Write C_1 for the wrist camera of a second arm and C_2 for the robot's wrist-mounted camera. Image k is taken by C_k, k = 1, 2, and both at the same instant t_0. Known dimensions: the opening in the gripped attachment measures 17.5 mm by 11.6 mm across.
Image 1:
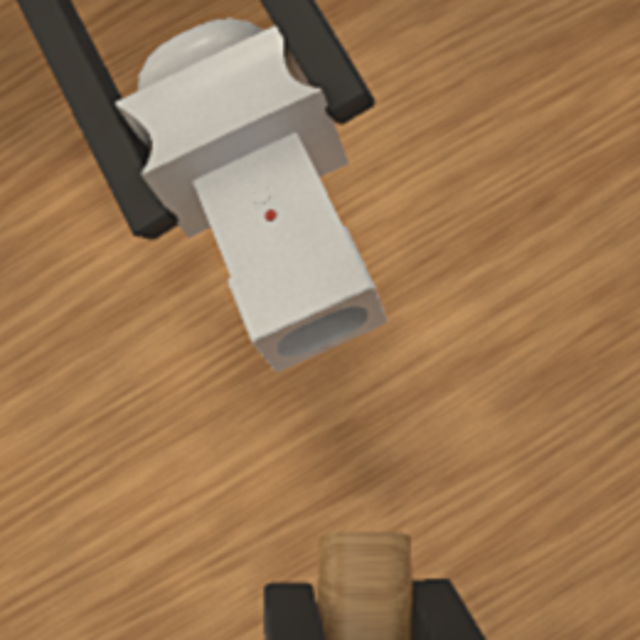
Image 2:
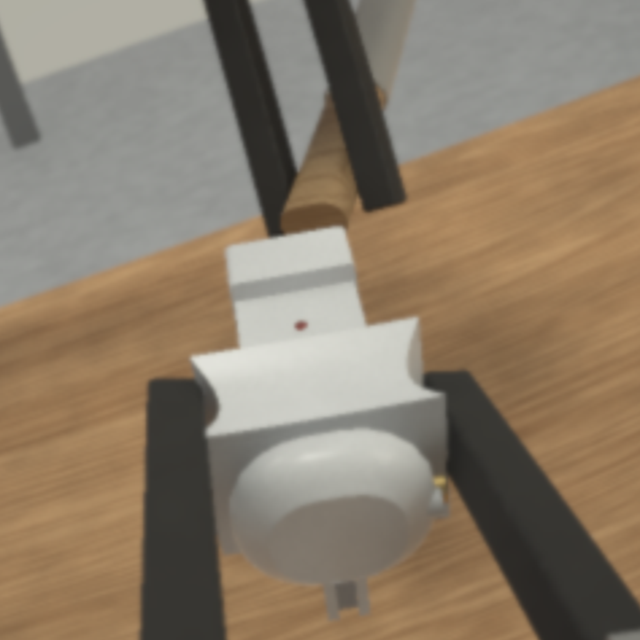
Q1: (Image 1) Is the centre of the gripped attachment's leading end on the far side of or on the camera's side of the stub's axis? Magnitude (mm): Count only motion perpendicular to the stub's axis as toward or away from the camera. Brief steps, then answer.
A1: Image 1: leading end at (322, 332), stub at (365, 538)
Image 2: leading end at (290, 271), stub at (314, 223)
Let g be the gap along the axis, d the offset away from image 1's camera, and s the offset to the right in image 1
s ≈ -7.2 mm
In image 1 it looks 36.1 mm out along the axis: 0.97 g - 0.24 d - 0.01 s = 36.1
In image 2 it looks 10.4 mm out along the axis: 0.65 g + 0.64 d + 0.42 s = 10.4
Solving: g = 33.8 mm, d = -13.4 mm
Answer: Camera's side, 13.4 mm
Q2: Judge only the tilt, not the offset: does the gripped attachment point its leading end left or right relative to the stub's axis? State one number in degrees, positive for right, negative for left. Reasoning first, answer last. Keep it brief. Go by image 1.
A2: Leading end at (322, 332)
50 mm back along its center line: (230, 124)
If it were straight, that would be at (319, 110)
The difference has a component of 88.5 px left
At about 4.97 px/mm, that's 88.5 / 4.97 = 17.8 mm
Its tail end leans asin(17.8 / 50) = 21° that way, so its leading end points right
Answer: 21
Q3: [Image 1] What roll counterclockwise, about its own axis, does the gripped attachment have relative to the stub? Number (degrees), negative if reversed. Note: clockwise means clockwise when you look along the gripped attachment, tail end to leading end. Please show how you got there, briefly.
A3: Across its leading end, its midline runs from (263, 358) to (382, 305)
Matched to the stub, that would run from (261, 352) to (382, 311)
So it's rolled about 14° clockwise
Answer: -14
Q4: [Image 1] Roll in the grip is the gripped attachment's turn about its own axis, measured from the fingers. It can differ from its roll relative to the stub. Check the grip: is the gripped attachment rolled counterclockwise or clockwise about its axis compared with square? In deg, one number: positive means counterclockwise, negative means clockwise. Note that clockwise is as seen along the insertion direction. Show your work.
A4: Across its leading end, its midline runs from (263, 358) to (382, 305)
Square in the fingers, that would run from (267, 362) to (379, 300)
So it's rolled about 11° counterclockwise
Answer: 11
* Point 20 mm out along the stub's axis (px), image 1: (364, 432)
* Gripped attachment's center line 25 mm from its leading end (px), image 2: (305, 351)
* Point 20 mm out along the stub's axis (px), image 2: (294, 281)
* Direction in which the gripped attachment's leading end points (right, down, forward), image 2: [0.00, -0.49, 0.87]
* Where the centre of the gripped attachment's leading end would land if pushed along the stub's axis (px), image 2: (325, 171)
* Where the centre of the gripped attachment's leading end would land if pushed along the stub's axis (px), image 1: (322, 519)
